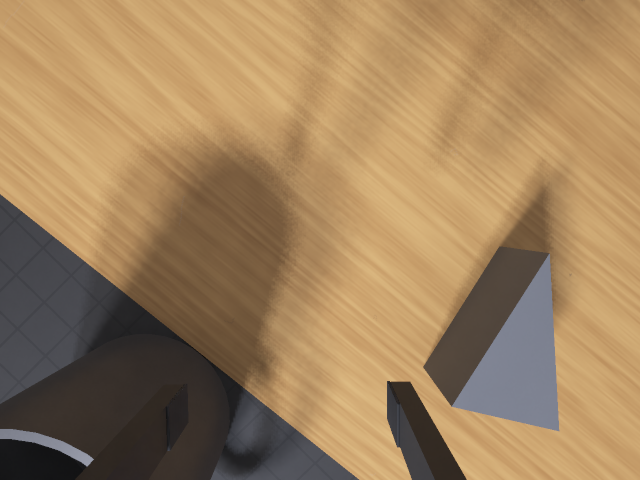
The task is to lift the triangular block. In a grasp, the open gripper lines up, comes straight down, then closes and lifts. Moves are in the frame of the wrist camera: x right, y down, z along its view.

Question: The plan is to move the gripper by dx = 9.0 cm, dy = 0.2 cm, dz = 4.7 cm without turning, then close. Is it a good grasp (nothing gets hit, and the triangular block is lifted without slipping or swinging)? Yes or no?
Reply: Yes

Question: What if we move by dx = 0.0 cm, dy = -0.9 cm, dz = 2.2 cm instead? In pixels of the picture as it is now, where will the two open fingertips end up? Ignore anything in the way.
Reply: (208, 352) and (376, 350)

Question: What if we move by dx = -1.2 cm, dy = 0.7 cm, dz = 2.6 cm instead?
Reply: (180, 391) and (344, 389)

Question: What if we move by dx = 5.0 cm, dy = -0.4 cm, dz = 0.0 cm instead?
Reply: (346, 388) and (544, 386)

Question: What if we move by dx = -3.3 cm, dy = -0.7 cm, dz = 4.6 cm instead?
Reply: (148, 342) and (292, 340)

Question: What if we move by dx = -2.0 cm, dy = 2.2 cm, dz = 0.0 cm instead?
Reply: (125, 471) and (324, 468)

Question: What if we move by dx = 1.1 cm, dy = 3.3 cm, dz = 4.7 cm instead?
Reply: (250, 432) and (393, 430)

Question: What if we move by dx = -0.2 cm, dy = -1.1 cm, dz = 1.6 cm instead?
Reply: (197, 354) and (372, 351)
